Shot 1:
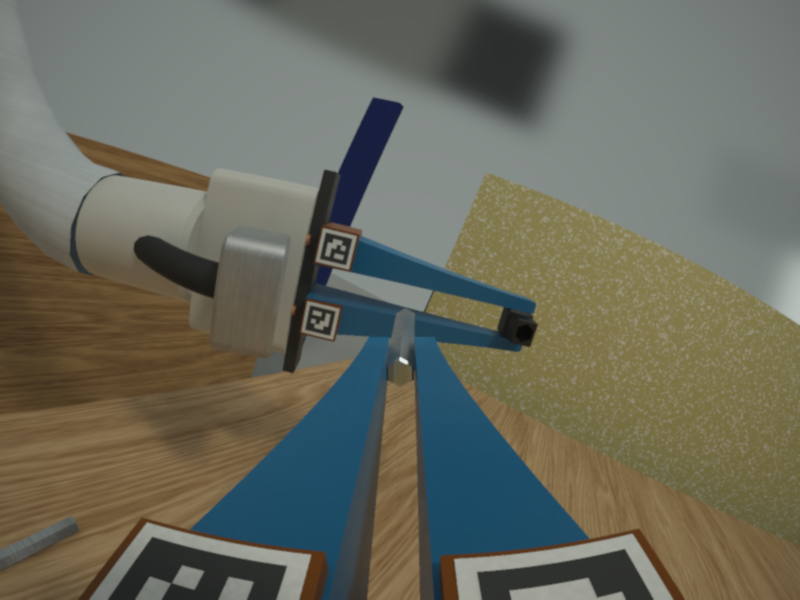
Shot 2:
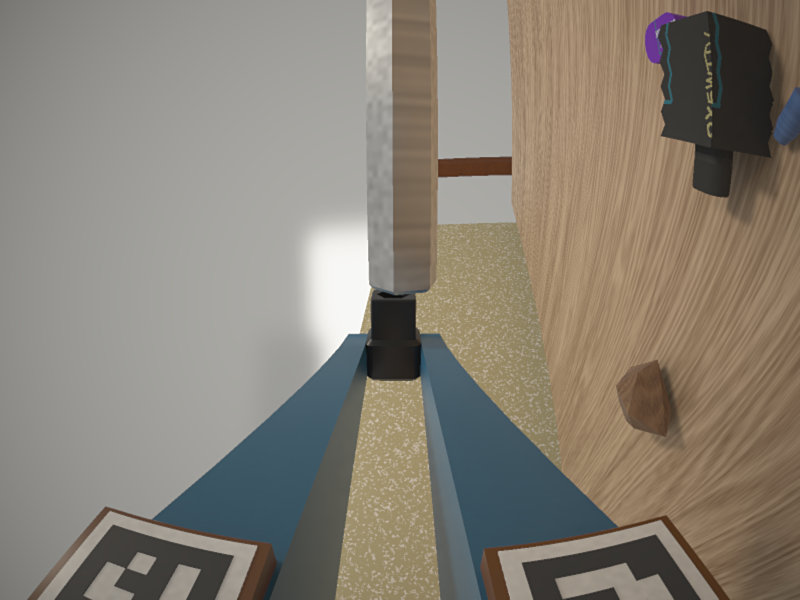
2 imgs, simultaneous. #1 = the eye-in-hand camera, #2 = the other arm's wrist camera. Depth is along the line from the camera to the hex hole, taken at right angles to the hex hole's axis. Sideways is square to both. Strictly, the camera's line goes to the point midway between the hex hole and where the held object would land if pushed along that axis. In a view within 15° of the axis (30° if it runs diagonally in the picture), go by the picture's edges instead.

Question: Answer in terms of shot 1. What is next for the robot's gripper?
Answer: Turn the held hex bit 15° clockwise, as seen from its rear end. Move the held hex bit 43.1 mm to the right and 38.1 mm further from the camera. Then guide it straight in.
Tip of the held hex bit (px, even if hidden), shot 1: x=405, y=318
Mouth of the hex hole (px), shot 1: x=524, y=333
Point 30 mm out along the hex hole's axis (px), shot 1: x=544, y=355
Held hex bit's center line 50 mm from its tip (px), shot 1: x=401, y=362
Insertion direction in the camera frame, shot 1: [0.02, -0.22, 0.98]
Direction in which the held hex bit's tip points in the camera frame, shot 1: [0.04, -0.21, 0.98]
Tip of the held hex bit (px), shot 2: x=403, y=286
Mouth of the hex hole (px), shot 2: x=393, y=294
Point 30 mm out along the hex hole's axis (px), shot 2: x=393, y=184
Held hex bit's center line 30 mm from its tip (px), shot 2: x=402, y=42
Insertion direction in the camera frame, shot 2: [0.00, 0.96, 0.29]
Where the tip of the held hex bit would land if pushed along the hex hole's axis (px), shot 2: x=403, y=407
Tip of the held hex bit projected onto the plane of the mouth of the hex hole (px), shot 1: x=405, y=307
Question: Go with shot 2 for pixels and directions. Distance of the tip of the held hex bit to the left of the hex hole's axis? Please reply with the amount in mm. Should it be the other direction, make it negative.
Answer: -1.7
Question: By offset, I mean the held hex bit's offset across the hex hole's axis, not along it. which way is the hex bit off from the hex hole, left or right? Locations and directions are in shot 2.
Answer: right
